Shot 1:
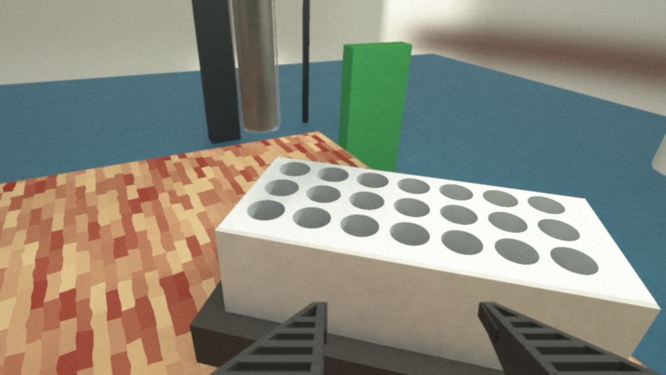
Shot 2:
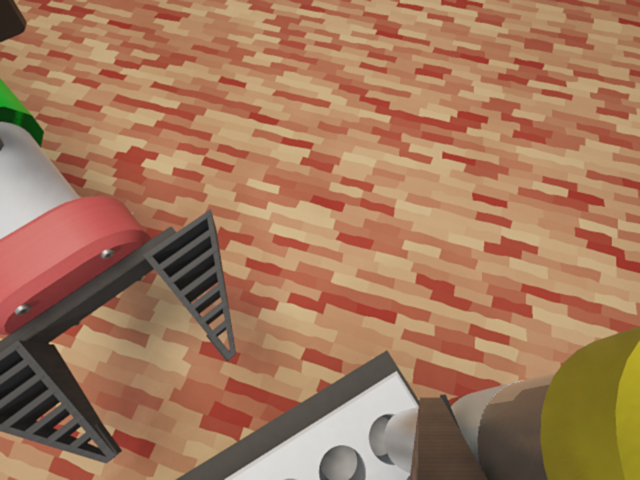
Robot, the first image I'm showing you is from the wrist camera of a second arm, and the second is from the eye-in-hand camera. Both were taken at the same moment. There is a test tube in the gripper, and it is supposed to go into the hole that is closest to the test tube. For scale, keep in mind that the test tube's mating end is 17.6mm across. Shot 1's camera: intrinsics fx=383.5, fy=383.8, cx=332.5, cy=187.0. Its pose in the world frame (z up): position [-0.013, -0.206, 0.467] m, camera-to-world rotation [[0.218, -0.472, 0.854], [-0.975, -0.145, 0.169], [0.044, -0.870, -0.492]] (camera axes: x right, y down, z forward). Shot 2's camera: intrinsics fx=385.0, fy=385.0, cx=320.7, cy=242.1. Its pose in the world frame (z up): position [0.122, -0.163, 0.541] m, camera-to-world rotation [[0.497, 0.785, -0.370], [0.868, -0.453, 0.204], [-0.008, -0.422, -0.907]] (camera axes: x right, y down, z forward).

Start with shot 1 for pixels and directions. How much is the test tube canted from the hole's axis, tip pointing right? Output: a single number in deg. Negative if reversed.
1
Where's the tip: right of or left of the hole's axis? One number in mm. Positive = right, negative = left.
-0.4
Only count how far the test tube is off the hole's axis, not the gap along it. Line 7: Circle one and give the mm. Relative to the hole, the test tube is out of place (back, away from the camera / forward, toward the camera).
Forward, toward the camera, 1.3 mm
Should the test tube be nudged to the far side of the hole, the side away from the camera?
Yes
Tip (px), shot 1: [261, 126]
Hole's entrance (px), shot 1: [266, 209]
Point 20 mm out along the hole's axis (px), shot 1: [264, 175]
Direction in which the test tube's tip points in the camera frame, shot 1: [-0.02, 0.87, 0.50]
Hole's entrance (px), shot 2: [391, 438]
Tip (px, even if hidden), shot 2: [411, 440]
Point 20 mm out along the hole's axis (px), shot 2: [400, 440]
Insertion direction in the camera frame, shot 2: [0.01, 0.42, 0.91]
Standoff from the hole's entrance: 45.1 mm
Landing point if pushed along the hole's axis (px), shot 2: [389, 435]
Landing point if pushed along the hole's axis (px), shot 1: [265, 211]
